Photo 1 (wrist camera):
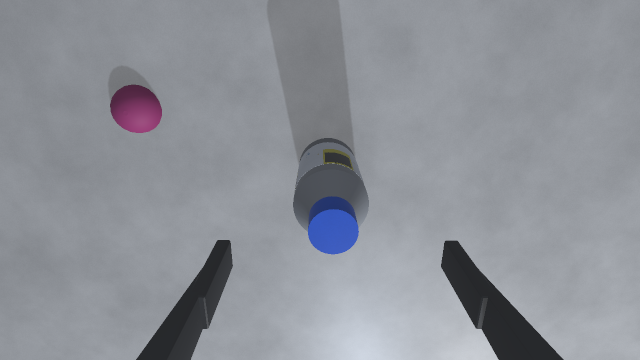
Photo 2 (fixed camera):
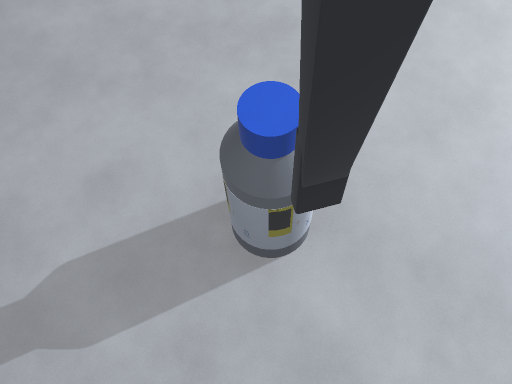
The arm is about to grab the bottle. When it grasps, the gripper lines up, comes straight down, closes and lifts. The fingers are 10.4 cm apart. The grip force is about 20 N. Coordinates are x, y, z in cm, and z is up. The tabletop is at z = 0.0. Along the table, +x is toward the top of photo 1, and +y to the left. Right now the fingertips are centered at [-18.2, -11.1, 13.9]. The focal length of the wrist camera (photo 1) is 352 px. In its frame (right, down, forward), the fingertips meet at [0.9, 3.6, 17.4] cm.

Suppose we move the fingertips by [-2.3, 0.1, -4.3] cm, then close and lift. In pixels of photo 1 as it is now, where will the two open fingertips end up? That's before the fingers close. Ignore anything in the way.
[248, 247] and [413, 247]

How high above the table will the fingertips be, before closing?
9.6 cm

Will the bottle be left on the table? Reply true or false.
true

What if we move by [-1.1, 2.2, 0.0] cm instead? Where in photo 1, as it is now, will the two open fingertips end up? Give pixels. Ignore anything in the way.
[190, 271] and [397, 272]

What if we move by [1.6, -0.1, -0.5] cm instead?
[234, 220] and [445, 220]

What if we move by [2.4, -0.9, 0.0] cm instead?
[246, 209] and [467, 209]

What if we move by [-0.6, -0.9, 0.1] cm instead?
[251, 264] and [460, 265]

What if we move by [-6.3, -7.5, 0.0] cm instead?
[377, 351] and [563, 351]

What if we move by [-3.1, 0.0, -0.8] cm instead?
[240, 294] and [430, 294]

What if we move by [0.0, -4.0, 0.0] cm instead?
[312, 253] and [522, 253]

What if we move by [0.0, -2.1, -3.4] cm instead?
[281, 221] and [459, 221]
